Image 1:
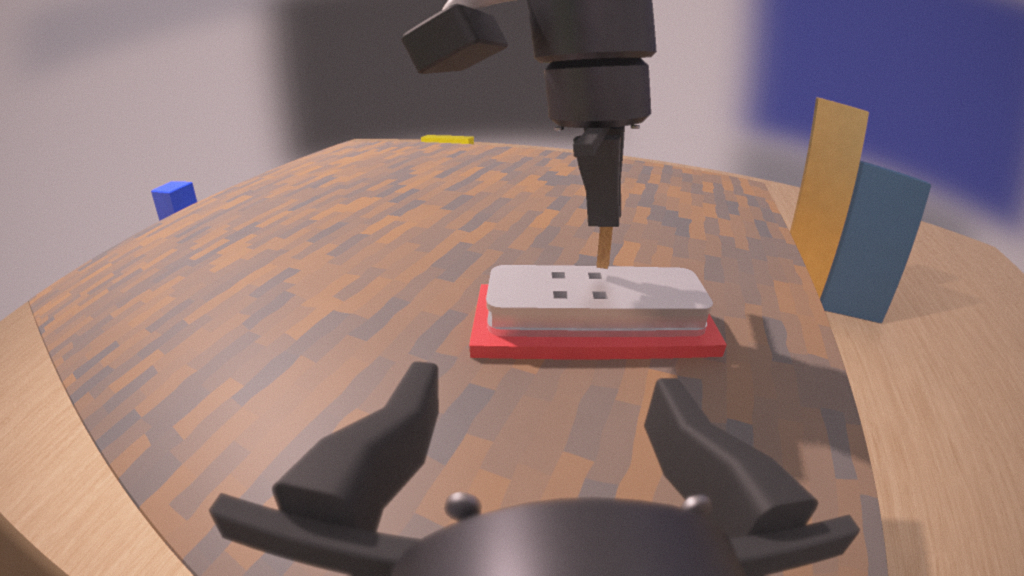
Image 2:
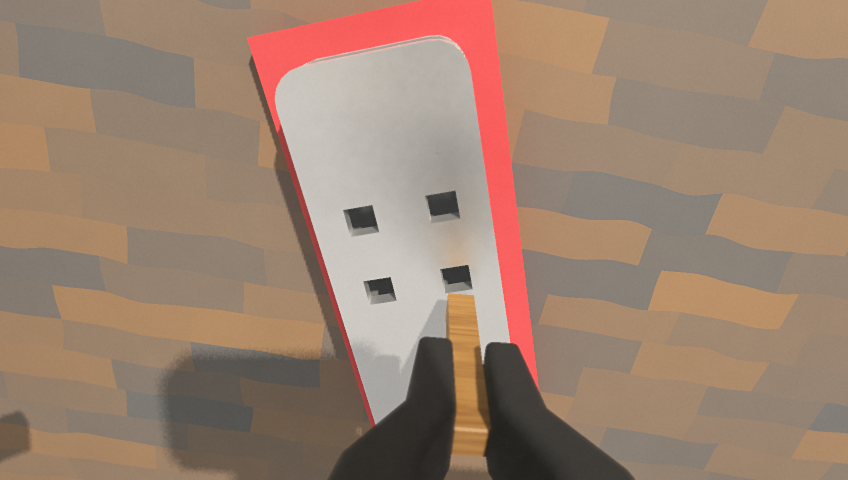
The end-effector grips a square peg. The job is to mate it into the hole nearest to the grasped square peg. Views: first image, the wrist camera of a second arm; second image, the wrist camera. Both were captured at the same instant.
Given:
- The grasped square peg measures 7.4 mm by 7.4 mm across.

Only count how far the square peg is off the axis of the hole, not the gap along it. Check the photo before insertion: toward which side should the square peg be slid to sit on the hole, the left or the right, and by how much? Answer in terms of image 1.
The left, 4.3 mm
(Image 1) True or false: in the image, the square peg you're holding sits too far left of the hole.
False
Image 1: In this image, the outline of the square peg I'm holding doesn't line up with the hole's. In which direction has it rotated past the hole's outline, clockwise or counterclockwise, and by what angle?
Clockwise, 15°.
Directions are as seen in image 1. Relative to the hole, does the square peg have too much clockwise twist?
Yes.
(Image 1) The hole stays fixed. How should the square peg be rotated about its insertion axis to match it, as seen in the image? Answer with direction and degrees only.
counterclockwise 15 degrees
